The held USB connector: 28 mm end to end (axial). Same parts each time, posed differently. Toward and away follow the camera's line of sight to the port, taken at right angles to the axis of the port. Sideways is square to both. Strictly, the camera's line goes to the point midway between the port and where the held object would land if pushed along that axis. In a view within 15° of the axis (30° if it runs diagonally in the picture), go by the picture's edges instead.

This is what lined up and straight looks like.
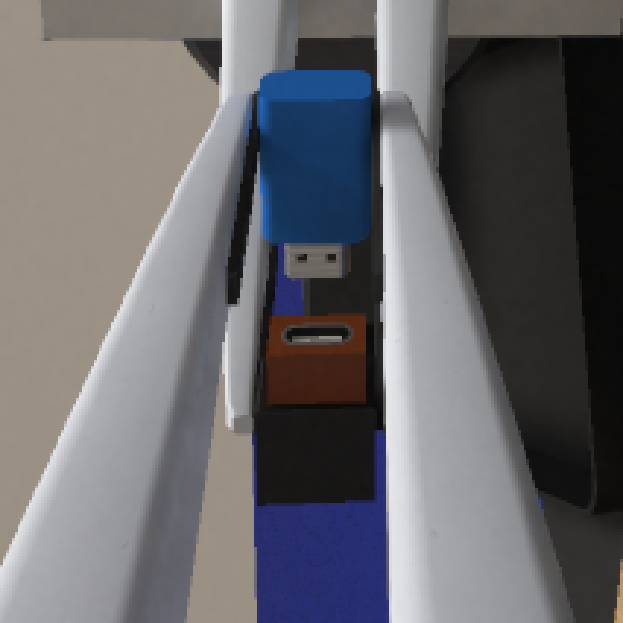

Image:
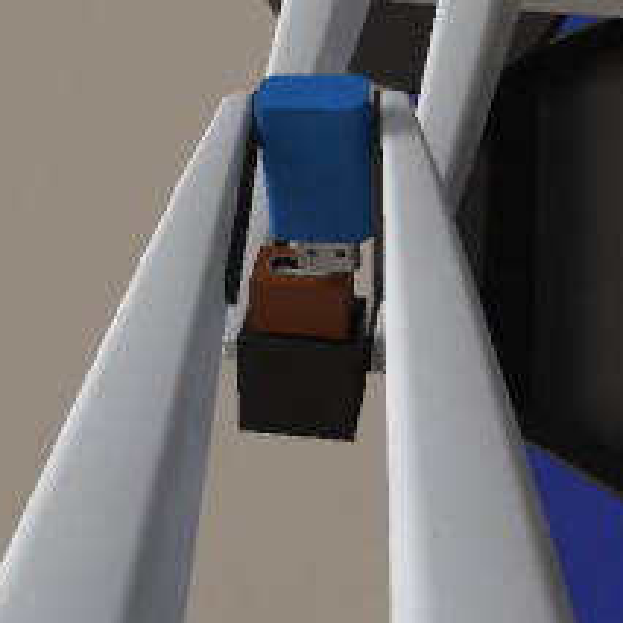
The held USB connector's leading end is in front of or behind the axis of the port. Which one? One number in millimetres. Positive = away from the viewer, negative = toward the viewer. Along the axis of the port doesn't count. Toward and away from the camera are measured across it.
-2
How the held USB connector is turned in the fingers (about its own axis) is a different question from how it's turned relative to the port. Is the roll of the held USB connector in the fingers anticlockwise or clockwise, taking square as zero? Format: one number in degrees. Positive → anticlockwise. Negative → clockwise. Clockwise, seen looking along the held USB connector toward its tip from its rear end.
-8
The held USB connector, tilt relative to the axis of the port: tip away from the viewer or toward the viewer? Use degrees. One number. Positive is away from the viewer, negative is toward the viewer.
5
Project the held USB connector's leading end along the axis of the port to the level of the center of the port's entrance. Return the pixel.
(330, 274)

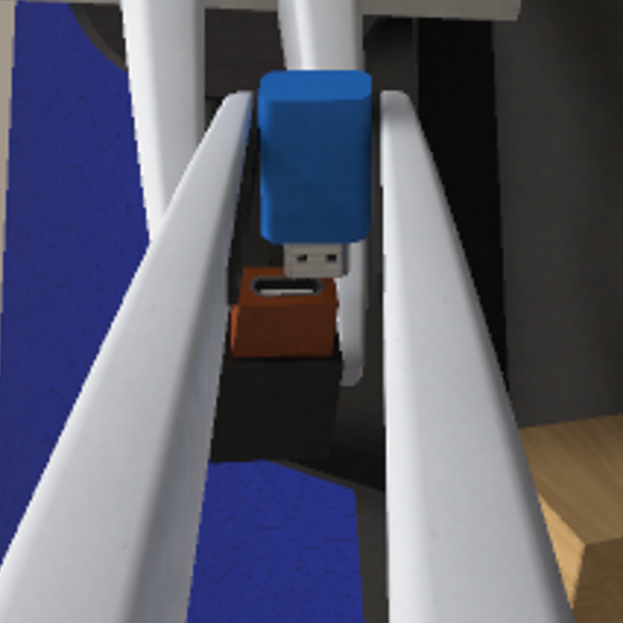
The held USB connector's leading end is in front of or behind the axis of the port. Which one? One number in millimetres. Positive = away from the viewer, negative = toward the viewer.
0
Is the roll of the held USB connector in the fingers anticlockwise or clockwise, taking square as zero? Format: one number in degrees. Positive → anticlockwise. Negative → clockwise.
0
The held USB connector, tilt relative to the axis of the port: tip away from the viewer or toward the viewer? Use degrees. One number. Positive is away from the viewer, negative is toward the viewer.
1
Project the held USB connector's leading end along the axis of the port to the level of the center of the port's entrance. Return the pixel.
(315, 287)

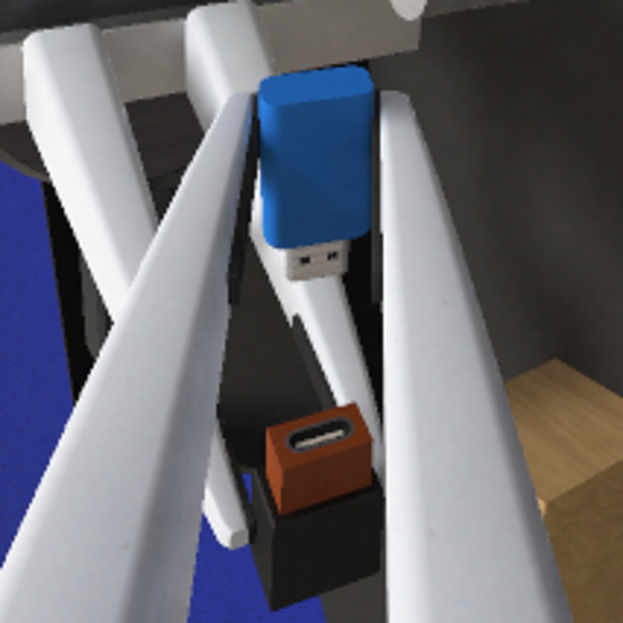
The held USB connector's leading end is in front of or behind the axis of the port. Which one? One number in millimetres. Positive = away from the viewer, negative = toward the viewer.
3
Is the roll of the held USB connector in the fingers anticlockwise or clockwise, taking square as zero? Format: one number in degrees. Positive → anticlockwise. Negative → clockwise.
13
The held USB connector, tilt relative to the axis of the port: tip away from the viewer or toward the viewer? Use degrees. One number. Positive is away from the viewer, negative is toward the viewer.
-2
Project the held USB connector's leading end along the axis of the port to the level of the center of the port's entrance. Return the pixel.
(311, 419)

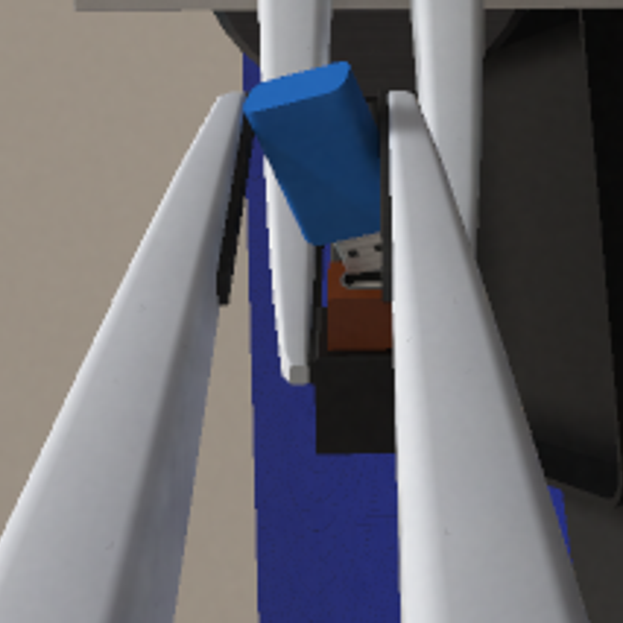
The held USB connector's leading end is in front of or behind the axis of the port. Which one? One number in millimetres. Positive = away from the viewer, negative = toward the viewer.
0
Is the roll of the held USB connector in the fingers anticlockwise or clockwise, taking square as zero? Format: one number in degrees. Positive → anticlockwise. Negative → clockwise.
-11
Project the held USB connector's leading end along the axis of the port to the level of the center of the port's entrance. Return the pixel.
(377, 280)

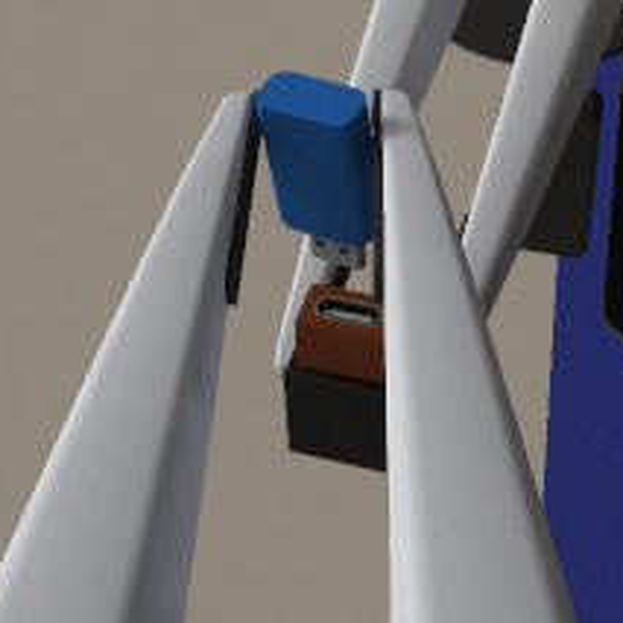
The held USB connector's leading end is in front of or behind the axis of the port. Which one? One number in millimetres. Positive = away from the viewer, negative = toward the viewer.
1
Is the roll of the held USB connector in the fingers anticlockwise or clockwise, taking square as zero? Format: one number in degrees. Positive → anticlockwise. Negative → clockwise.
-28
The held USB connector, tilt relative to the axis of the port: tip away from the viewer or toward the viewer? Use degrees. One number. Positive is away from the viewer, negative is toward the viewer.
3
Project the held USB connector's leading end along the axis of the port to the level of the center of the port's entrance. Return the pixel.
(341, 306)

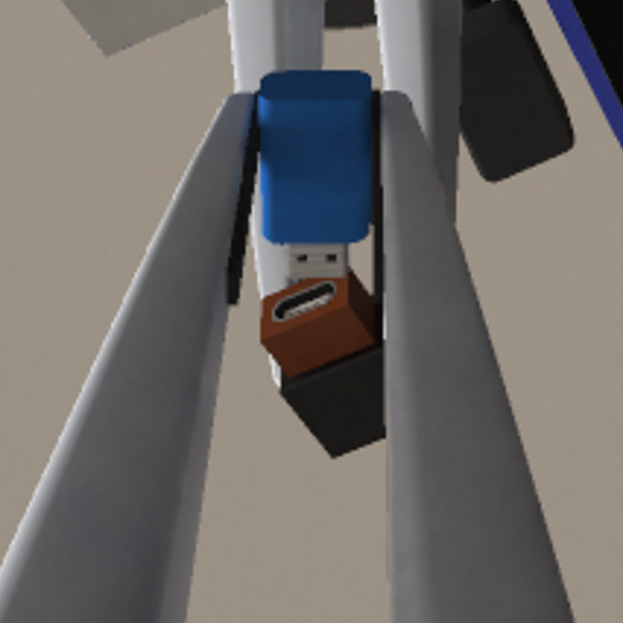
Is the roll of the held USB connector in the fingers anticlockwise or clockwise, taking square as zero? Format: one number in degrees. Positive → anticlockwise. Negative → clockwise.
0
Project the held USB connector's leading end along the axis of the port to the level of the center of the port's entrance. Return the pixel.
(330, 290)

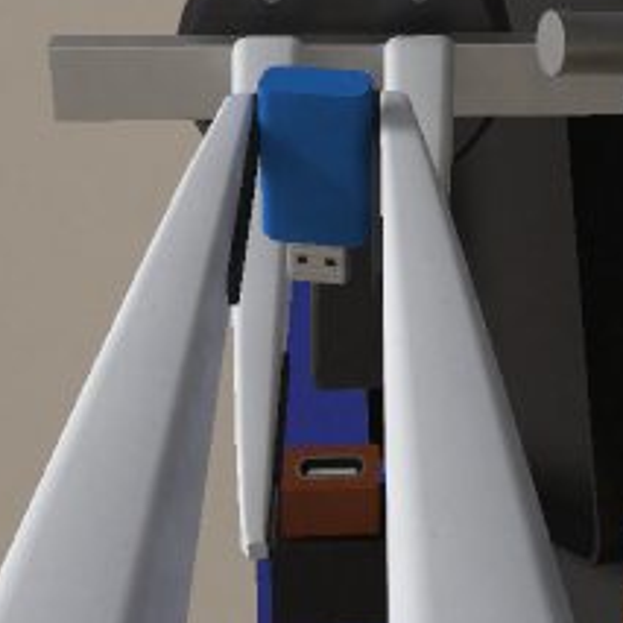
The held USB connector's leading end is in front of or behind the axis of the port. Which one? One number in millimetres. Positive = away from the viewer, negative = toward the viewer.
2
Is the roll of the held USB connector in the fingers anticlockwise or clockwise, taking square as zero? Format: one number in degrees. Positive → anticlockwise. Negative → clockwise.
-12
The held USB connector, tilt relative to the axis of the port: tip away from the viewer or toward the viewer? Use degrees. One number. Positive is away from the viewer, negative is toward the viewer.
-4
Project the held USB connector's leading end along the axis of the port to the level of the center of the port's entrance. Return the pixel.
(320, 457)
